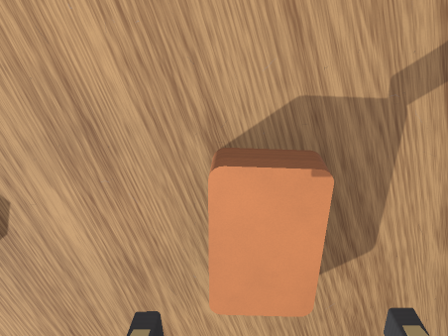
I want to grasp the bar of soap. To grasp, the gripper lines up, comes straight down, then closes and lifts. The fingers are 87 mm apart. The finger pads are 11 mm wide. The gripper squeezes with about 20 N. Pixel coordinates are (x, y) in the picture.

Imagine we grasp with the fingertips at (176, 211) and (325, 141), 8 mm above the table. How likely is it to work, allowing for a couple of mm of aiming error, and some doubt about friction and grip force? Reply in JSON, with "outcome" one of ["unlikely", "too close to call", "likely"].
{"outcome": "too close to call"}
